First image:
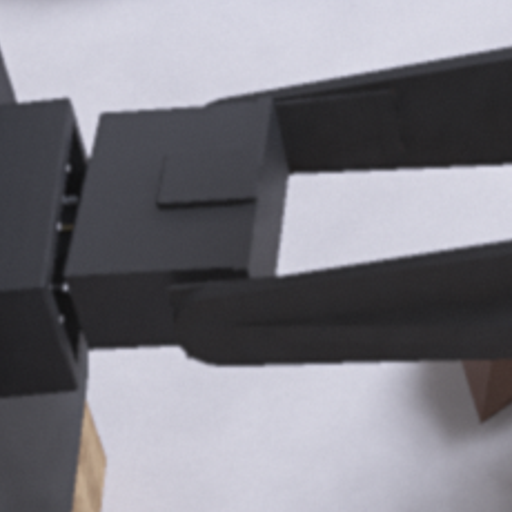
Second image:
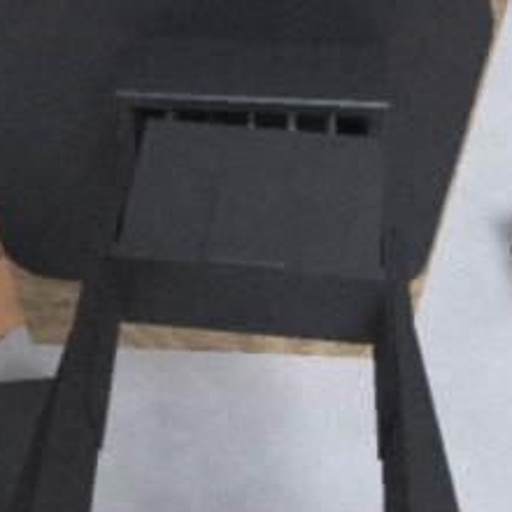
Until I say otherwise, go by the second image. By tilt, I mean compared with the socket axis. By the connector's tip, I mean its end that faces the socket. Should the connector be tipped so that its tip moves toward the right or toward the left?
Its tip should move toward the left.
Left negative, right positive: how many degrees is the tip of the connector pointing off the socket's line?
3.6°
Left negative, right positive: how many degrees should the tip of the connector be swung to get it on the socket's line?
-3.6°
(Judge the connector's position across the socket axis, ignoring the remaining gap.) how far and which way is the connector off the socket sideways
2.1 mm right
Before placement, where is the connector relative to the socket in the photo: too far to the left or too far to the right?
It's too far to the right.
